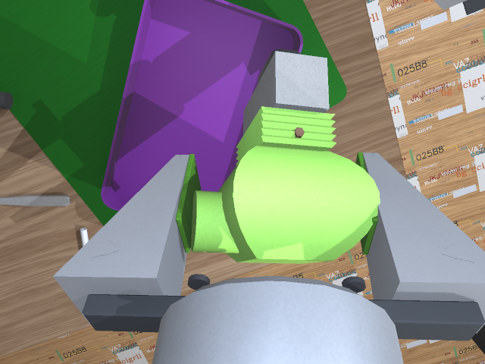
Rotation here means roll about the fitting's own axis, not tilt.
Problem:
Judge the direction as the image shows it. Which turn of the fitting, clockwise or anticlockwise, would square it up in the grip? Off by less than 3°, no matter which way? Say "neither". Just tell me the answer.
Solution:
anticlockwise
